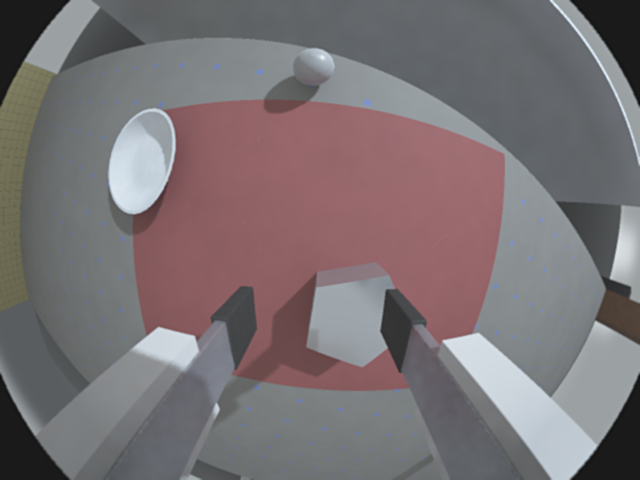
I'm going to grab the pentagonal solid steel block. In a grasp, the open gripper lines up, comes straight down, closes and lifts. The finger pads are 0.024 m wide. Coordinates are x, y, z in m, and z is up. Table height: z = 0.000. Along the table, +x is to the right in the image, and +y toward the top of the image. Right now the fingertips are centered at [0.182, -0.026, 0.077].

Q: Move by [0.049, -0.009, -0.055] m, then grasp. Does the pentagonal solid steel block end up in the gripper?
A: No.

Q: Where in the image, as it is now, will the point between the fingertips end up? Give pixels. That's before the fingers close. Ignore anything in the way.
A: [381, 288]

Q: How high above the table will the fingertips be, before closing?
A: 0.022 m
